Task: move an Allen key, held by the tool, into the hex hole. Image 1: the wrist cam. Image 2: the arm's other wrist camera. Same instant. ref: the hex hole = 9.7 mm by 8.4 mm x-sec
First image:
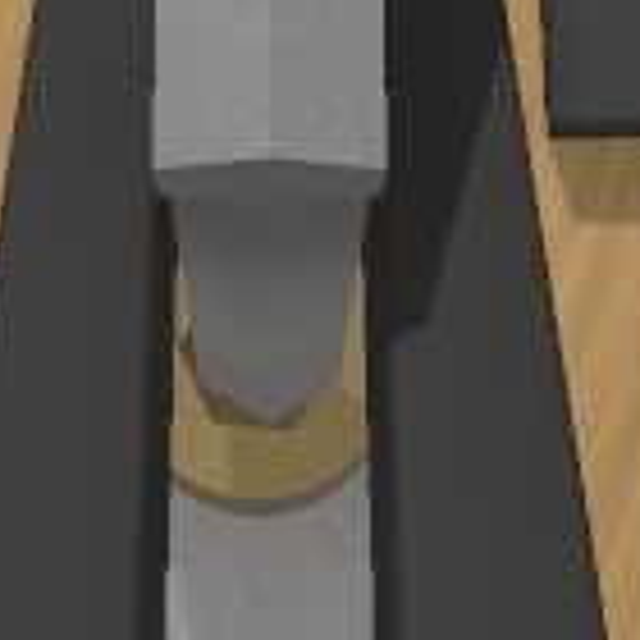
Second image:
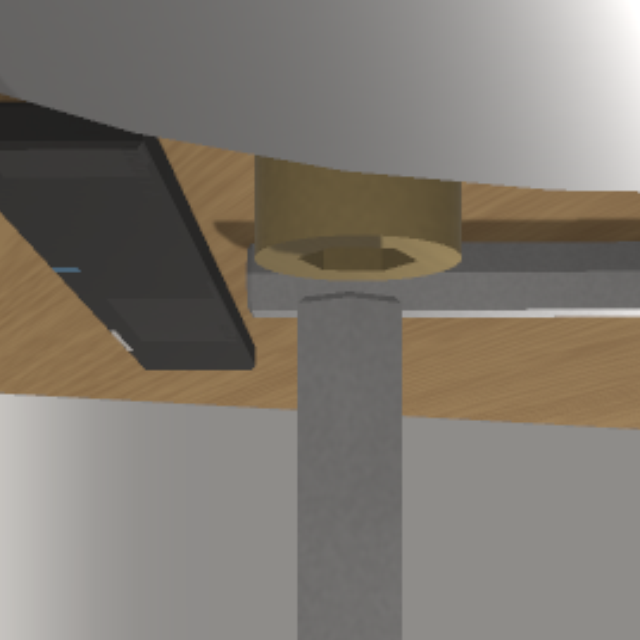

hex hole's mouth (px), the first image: [258, 353]
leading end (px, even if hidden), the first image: [269, 340]
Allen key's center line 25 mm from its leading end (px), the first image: [269, 276]
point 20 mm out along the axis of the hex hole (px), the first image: [257, 305]
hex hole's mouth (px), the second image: [358, 259]
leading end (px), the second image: [349, 301]
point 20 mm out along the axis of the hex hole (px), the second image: [357, 511]
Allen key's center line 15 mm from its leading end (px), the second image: [349, 490]
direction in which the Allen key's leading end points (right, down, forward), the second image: [0.00, -1.00, -0.01]
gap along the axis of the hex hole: 3 mm
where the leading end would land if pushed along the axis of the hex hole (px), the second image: [349, 260]
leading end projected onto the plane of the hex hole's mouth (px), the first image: [269, 347]
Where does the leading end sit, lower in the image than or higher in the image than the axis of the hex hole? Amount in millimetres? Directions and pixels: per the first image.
0 mm
